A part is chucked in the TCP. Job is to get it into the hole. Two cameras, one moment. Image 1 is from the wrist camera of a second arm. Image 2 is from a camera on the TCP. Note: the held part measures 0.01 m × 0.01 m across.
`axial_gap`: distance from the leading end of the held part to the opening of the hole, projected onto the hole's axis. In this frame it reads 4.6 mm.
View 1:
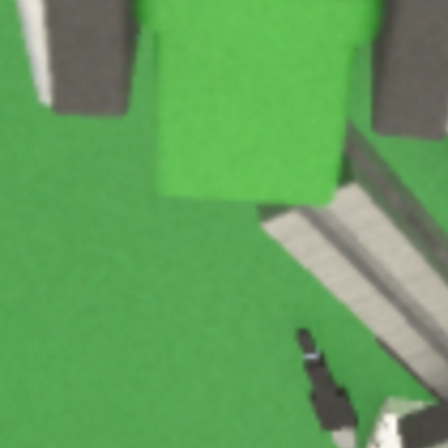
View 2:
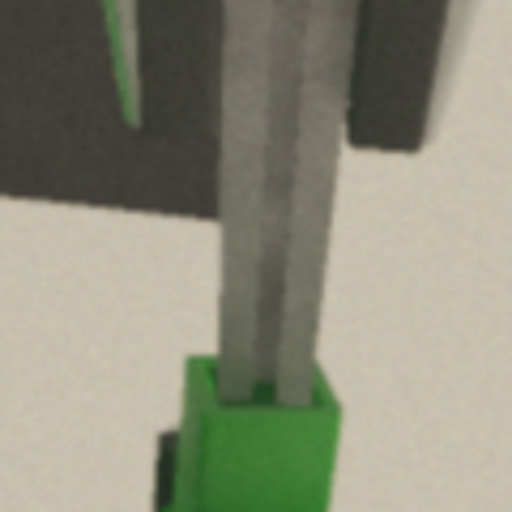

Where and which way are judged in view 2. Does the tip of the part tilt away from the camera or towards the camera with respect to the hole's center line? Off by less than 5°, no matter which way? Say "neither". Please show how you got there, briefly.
If it were straight, the part would be seen about 66° from end-on
It's seen about 33° from end-on
Its tail end leans 66 - 33 = 33° towards the camera, so its tip points away from the camera
Answer: Away
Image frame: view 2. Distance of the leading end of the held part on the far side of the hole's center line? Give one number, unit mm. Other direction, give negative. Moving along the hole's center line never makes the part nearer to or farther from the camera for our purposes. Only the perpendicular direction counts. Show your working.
View 2: tip at (266, 364), hole at (262, 382)
View 1: tip at (298, 162), hole at (248, 133)
Let g be the gap along the axis, d the offset away from view 2's camera, and s the offset to the right in view 2
s ≈ 0.2 mm
In view 2 it looks 2.1 mm out along the axis: 0.91 g + 0.42 d = 2.1
In view 1 it looks 4.8 mm across the axis (right is positive): -0.97 d + 0.22 s = 4.8
Solving: g = 4.6 mm, d = -4.9 mm
Answer: -4.9
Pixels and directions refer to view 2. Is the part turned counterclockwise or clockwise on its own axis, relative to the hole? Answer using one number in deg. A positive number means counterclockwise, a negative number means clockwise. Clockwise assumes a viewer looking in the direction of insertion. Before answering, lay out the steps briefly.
Across its tip, its midline runs from (220, 361) to (312, 367)
Matched to the hole, that would run from (220, 368) to (311, 359)
So it's rolled about 11° clockwise
Answer: -11
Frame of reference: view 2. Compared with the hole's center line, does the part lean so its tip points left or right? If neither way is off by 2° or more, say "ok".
ok
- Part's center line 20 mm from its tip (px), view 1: (384, 254)
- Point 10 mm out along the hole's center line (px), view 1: (243, 202)
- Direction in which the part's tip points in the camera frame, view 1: [-0.49, -0.26, -0.83]
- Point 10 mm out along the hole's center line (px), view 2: (271, 301)
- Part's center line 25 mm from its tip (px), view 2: (276, 219)
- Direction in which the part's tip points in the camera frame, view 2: [-0.05, 0.42, 0.90]
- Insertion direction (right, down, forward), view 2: [-0.10, 0.84, 0.53]
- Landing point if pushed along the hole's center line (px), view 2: (262, 401)
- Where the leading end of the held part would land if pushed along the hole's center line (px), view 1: (301, 130)
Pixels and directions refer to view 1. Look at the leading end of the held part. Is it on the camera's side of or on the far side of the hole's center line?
Far side
